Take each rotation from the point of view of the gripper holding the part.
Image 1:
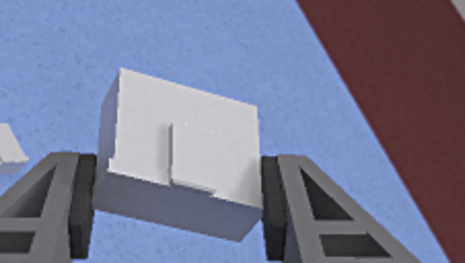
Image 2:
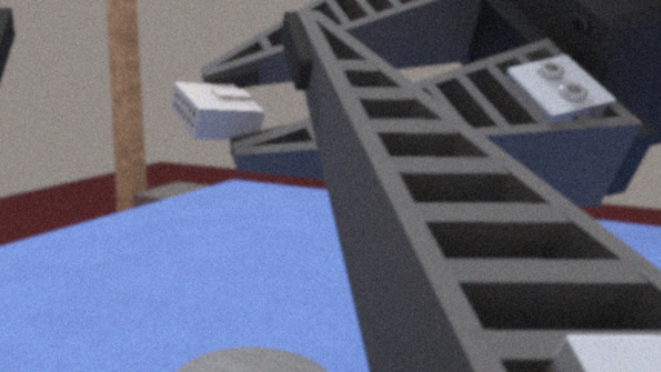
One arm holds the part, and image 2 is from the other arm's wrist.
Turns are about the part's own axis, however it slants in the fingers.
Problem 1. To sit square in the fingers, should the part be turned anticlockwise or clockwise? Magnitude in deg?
Anticlockwise, 22°
